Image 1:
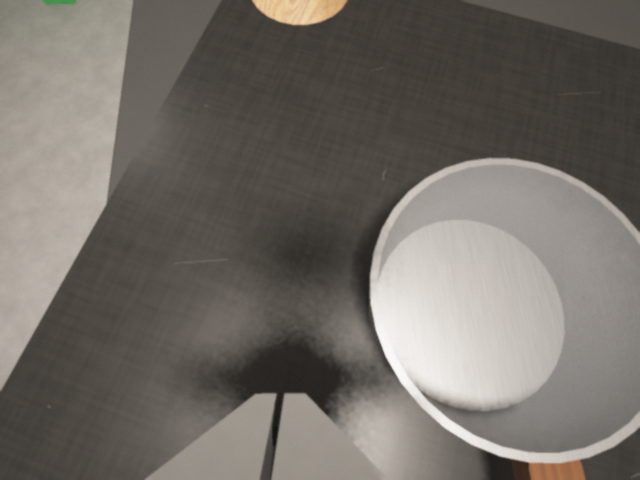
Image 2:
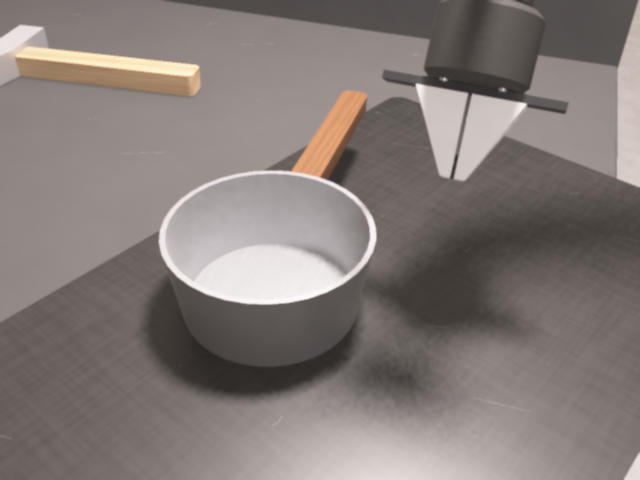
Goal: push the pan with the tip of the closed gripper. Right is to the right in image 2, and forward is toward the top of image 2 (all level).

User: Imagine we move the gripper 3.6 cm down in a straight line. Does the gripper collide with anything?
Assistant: No.
